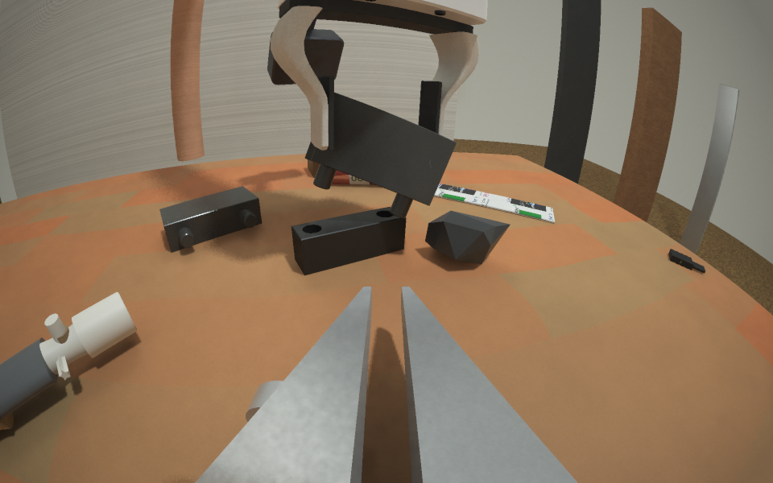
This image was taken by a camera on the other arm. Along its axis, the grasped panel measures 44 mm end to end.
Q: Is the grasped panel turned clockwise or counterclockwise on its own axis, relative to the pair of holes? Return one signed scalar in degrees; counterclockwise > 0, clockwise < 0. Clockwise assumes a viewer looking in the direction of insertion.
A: -29

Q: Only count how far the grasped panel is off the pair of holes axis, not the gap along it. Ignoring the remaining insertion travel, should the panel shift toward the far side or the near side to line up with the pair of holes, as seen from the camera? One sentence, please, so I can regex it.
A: It should shift toward the near side.

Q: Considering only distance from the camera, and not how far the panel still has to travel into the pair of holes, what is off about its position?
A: It is too far from the camera

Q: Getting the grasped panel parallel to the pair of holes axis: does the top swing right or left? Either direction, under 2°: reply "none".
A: left

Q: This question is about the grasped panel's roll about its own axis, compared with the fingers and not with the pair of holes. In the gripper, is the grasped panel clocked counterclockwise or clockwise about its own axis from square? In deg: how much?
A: clockwise, 29°

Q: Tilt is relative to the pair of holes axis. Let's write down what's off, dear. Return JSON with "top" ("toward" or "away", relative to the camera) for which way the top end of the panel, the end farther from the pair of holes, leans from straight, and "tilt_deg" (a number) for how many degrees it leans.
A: {"top": "away", "tilt_deg": 10}

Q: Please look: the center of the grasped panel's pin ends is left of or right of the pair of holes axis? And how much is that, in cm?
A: right, 0.45 cm

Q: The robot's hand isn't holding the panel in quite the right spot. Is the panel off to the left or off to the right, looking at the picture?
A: It's off to the right.

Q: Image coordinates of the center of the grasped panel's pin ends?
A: (359, 200)

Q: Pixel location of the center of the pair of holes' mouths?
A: (350, 220)

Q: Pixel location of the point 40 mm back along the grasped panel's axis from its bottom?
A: (390, 124)

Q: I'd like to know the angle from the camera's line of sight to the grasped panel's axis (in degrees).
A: 80°

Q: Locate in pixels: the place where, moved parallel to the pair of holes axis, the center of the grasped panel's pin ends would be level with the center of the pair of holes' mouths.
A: (359, 219)

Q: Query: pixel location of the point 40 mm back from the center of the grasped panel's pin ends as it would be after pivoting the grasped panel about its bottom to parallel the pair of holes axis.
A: (360, 118)

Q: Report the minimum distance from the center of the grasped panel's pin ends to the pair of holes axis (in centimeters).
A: 0.50 cm
